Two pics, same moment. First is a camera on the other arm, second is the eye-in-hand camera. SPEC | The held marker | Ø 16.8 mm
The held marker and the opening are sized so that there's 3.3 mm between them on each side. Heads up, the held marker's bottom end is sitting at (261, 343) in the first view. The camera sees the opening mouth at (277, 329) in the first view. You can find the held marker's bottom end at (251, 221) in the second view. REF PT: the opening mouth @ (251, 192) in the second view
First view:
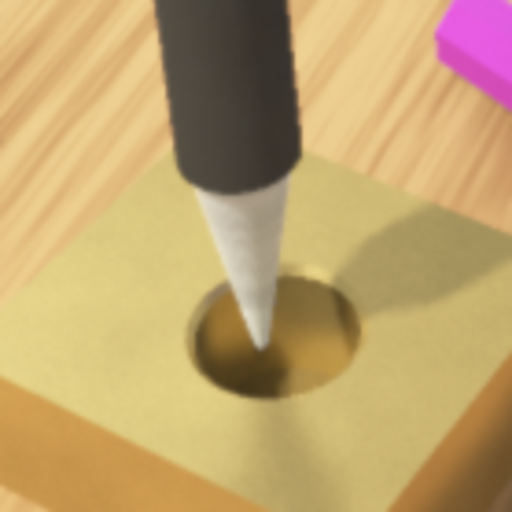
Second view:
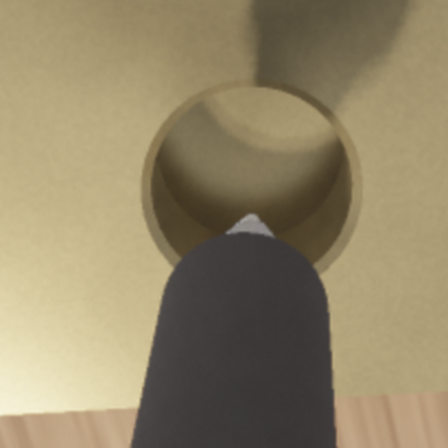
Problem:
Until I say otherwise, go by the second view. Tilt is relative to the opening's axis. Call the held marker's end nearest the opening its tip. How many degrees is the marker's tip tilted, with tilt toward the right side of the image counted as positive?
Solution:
2°

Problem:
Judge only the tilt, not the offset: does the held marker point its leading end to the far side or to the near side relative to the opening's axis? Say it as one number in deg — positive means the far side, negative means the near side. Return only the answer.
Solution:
1

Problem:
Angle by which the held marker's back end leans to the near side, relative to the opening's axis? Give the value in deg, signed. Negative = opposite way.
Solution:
1

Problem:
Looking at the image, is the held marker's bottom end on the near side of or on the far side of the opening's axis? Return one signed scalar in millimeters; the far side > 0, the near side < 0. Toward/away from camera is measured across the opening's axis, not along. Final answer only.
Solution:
3.4

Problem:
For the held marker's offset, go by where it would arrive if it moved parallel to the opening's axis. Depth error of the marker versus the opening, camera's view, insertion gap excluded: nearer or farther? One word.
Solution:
farther

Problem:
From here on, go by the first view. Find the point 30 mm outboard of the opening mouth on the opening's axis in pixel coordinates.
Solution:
(260, 169)

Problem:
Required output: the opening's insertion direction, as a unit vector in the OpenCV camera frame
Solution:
[0.01, 0.85, 0.53]

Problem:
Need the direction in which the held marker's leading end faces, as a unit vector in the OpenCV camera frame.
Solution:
[0.02, 0.86, 0.50]

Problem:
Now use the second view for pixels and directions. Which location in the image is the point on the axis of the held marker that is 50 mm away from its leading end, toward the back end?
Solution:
(240, 368)

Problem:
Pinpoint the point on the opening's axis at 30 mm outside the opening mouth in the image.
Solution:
(254, 274)

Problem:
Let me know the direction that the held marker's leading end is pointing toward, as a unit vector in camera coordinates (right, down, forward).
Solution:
[0.04, -0.47, 0.88]

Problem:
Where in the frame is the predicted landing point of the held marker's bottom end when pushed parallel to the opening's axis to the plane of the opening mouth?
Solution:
(251, 220)

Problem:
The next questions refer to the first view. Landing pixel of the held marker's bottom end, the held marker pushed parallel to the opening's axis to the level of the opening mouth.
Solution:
(261, 344)
